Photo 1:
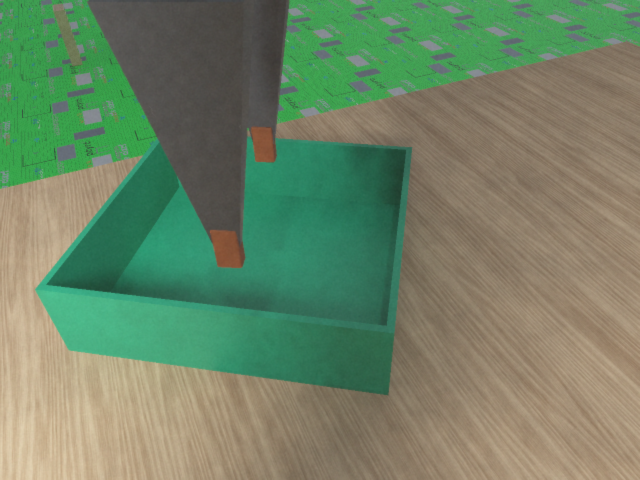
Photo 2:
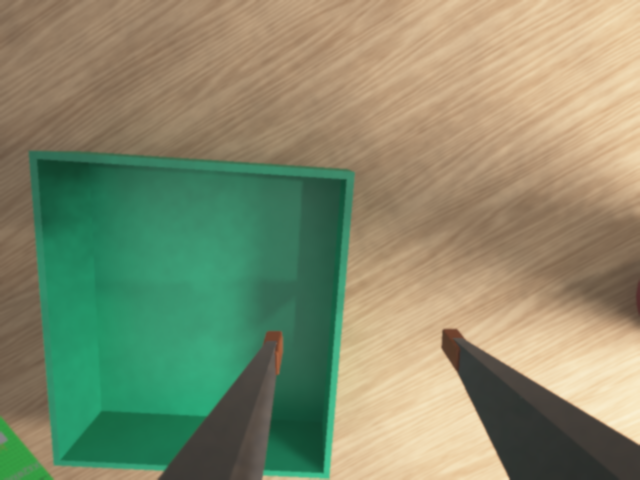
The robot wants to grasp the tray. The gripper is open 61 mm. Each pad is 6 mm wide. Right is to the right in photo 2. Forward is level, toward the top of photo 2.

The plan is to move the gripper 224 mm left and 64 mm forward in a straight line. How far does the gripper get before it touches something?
All the way
